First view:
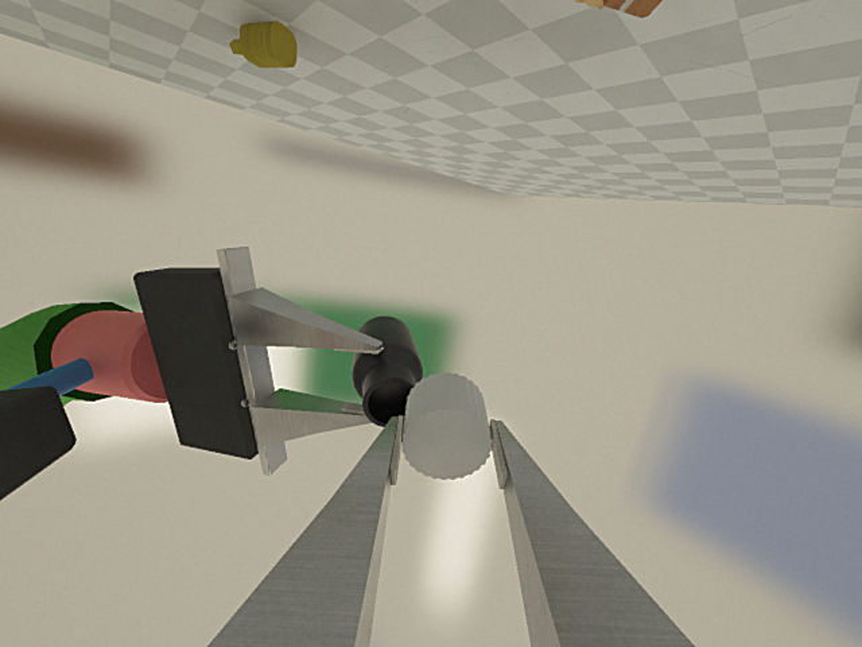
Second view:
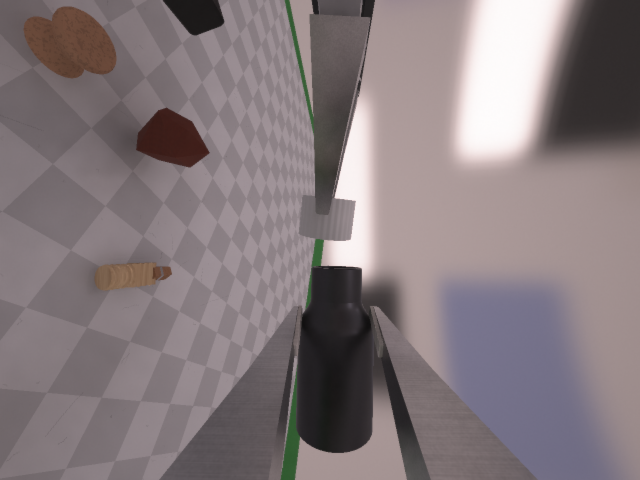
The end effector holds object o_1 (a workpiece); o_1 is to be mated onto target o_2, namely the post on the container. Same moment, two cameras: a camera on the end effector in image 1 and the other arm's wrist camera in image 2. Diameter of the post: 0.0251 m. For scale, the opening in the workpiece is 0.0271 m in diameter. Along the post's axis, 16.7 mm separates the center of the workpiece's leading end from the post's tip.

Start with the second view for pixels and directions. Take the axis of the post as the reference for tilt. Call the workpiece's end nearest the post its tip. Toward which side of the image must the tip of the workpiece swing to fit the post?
Right
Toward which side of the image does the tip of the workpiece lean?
Left
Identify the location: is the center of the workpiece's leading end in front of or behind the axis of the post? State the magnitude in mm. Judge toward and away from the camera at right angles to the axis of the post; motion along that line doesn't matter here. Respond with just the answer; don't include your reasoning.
Behind, 21 mm
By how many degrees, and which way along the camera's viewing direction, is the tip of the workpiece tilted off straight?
11° away from the camera
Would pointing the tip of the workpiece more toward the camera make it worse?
No
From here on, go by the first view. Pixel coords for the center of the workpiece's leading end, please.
(445, 405)
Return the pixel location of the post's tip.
(391, 403)
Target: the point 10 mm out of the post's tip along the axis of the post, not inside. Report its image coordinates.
(392, 416)
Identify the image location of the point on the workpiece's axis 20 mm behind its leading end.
(446, 441)
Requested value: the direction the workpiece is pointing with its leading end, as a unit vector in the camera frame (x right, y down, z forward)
[0.03, -0.39, 0.92]
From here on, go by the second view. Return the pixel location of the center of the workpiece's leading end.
(324, 236)
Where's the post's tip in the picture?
(336, 267)
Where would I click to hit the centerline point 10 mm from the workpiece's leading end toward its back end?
(326, 219)
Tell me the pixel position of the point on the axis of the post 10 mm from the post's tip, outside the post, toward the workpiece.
(336, 247)
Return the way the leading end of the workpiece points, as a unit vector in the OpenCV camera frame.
[-0.11, 0.98, 0.14]
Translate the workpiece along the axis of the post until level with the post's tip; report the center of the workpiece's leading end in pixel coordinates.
(324, 264)
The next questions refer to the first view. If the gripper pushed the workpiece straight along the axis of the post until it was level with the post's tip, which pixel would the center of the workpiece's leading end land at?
(437, 385)
